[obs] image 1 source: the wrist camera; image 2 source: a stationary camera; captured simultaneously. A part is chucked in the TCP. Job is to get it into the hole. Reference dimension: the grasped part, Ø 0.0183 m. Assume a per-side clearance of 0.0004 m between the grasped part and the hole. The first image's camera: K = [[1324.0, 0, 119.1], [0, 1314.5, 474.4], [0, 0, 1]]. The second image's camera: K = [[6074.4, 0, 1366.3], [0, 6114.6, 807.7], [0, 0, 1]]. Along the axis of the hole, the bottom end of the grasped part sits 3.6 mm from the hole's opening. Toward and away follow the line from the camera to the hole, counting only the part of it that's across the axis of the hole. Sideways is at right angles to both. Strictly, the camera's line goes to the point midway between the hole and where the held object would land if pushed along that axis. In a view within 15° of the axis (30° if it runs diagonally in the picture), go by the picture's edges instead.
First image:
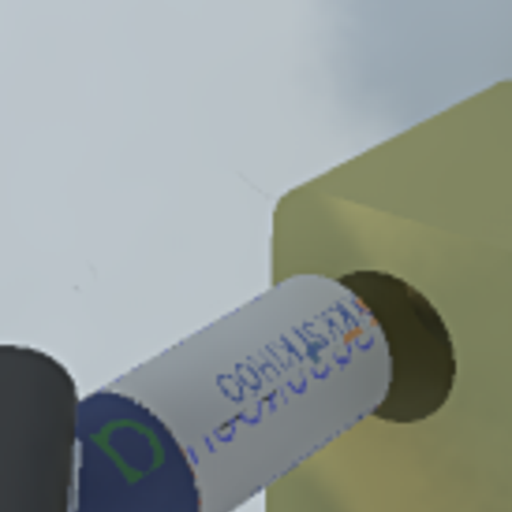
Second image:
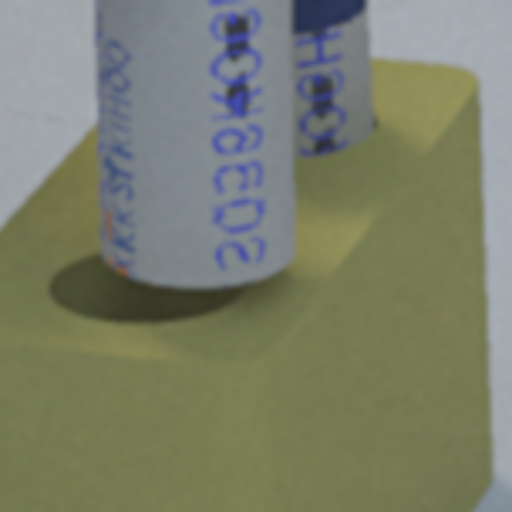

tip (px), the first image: [327, 347]
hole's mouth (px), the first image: [382, 348]
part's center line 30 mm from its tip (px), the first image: [146, 463]
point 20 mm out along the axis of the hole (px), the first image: [274, 421]
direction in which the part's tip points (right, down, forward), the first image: [0.70, -0.46, 0.54]
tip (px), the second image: [198, 254]
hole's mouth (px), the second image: [148, 284]
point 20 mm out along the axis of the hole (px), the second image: [136, 89]
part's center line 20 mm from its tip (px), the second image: [193, 56]
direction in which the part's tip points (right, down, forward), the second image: [-0.06, 0.89, 0.45]
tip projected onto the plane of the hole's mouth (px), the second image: [200, 288]
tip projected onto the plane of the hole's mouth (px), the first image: [345, 335]

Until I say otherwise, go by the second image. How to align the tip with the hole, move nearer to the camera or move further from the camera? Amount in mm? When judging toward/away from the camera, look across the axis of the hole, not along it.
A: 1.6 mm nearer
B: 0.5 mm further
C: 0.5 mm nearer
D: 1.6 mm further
D

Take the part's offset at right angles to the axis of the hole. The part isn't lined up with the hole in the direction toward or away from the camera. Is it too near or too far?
Too near

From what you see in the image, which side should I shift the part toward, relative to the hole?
The left

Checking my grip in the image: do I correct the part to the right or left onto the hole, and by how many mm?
Left, 4.9 mm

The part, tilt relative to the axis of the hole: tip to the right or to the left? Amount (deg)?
left, 2°

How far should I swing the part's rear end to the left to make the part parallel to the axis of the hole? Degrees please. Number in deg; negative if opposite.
2

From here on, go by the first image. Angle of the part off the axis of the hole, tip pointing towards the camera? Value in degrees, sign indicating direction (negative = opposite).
2

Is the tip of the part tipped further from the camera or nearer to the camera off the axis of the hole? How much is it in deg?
nearer, 2°
